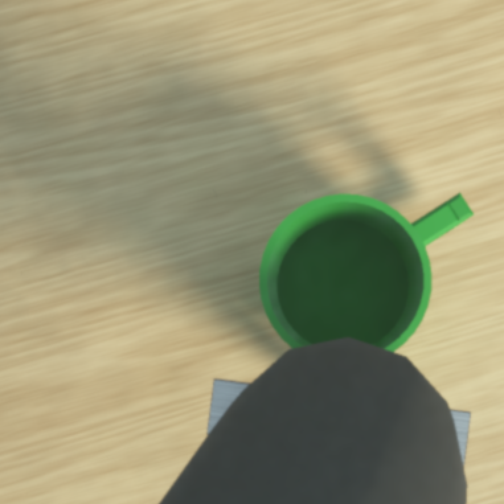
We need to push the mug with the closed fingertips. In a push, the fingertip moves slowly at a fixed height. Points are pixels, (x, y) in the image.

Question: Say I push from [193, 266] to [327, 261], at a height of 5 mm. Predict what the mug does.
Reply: It slides, and turns clockwise by about 5° (seen from above).

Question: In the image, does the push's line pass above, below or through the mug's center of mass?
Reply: Above it

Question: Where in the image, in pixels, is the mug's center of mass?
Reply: [354, 276]

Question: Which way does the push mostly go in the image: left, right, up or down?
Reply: right
